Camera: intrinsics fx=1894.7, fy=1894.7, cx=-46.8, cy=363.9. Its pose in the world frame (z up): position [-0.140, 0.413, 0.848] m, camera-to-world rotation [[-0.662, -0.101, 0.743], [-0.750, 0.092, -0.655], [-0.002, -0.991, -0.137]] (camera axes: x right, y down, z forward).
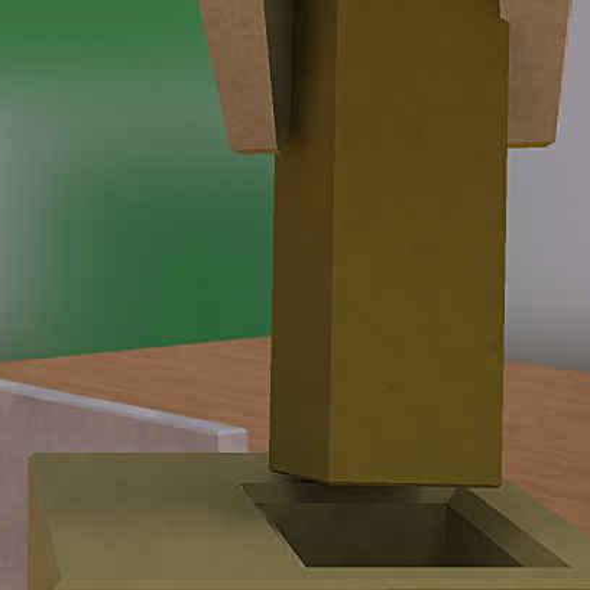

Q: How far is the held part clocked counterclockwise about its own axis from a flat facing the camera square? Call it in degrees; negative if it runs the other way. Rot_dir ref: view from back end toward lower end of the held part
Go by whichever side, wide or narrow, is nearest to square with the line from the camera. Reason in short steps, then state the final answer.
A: Across its lower end, its midline runs from [296, 477] to [455, 481]
Square to the camera, that would run from [294, 477] to [459, 482]
So it's rolled about 14° counterclockwise
Answer: 14

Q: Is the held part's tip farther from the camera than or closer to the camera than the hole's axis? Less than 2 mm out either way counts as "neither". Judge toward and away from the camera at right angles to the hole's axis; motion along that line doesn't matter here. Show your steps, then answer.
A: Lower end at [376, 479], hole at [388, 520]
Gap along the axis ≈ 2.8 mm
Pushed straight in, it lands at [375, 504]
Its miss has a component of 15.6 px farther from the camera
Scale that way ≈ 1.95 px/mm
Offset = 15.6 / 1.95 = 8.0 mm
Answer: farther

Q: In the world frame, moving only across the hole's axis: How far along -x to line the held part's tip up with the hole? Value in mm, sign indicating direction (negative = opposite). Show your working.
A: Move right ≈ 1.4 mm, along [-0.81, -0.58, 0.00]
Move farther from the camera ≈ -8.0 mm, along [0.58, -0.81, 0.00]
x: 1.4 × -0.81 + -8.0 × 0.58 = -5.8 mm
Answer: 5.8

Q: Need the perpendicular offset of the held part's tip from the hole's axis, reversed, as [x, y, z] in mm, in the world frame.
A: [-5.8, 5.7, 0.0]

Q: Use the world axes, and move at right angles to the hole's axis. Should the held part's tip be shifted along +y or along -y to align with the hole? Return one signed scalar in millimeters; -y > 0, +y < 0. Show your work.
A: Move right ≈ 1.4 mm, along [-0.81, -0.58, 0.00]
Move farther from the camera ≈ -8.0 mm, along [0.58, -0.81, 0.00]
y: 1.4 × -0.58 + -8.0 × -0.81 = 5.7 mm
Answer: -5.7

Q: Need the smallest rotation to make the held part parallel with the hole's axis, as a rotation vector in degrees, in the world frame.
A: [-7, -6, 0]

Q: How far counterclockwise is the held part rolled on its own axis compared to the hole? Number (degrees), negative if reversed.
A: 1

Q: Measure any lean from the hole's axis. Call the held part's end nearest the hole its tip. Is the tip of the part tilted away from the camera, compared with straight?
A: No

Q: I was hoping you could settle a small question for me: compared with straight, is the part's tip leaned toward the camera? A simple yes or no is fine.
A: Yes

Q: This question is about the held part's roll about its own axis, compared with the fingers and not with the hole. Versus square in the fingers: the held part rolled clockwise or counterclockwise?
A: counterclockwise

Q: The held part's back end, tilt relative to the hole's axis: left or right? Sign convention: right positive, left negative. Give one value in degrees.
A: -1

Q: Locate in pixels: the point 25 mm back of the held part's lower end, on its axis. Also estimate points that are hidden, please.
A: [380, 252]

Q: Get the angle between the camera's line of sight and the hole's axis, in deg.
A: 78

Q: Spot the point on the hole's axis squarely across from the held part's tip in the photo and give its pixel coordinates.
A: [389, 494]
